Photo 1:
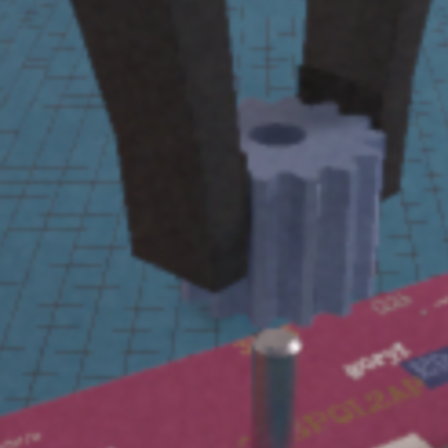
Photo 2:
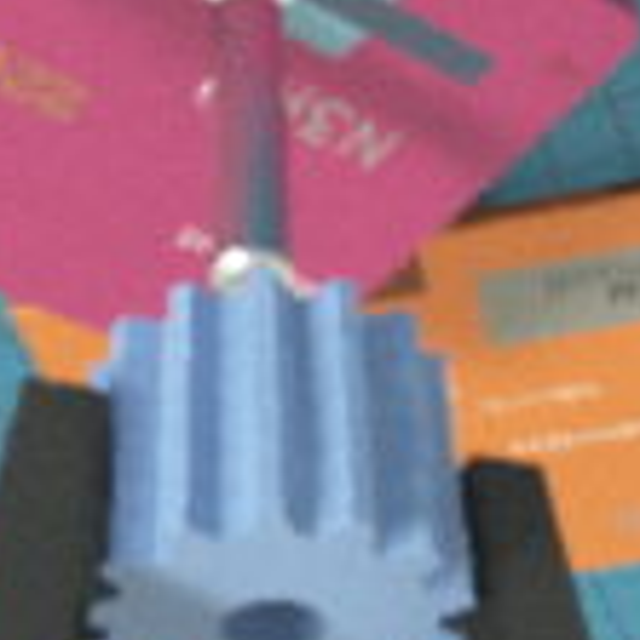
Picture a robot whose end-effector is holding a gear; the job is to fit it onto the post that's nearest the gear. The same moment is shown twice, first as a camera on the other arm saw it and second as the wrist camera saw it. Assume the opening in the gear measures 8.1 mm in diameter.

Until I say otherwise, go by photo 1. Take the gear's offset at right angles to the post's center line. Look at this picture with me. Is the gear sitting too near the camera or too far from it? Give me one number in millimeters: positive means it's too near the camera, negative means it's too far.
+1.1 mm
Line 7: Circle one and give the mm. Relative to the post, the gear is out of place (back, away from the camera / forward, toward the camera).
Forward, toward the camera, 1.1 mm
